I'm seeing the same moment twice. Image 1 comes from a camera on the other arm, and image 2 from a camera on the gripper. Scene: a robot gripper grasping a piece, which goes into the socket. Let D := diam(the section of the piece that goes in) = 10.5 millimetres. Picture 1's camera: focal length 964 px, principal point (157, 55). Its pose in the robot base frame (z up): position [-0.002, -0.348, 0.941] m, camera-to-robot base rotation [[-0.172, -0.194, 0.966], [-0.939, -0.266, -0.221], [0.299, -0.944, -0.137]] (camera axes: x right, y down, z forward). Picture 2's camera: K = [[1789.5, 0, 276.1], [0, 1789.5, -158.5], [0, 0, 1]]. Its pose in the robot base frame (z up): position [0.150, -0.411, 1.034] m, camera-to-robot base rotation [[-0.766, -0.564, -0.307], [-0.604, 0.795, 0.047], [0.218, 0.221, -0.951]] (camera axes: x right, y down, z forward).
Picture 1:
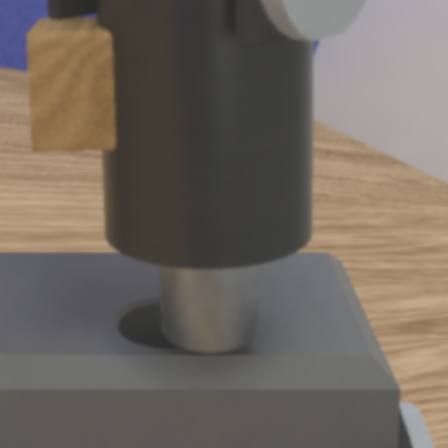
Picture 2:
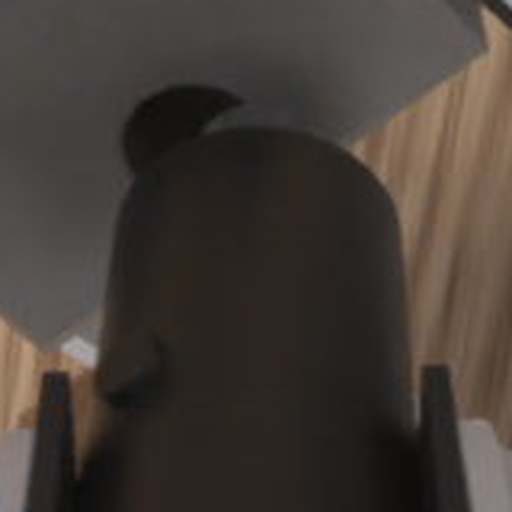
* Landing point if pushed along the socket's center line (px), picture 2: (261, 146)
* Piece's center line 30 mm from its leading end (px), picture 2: (252, 425)
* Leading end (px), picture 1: (209, 330)

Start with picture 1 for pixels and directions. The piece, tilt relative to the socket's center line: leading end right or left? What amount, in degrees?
Right, 2 degrees

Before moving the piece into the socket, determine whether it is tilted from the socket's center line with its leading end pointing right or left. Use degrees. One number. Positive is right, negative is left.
2
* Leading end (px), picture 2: (261, 152)
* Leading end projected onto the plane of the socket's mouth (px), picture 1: (209, 337)
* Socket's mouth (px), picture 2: (192, 147)

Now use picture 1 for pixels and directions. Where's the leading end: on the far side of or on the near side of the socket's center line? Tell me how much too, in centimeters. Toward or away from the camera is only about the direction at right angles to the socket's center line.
Near side, 0.4 cm

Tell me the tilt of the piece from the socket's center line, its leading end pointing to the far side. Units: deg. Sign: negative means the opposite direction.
-1
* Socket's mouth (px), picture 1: (169, 321)
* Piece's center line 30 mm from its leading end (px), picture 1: (205, 58)
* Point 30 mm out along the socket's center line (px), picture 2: (183, 417)
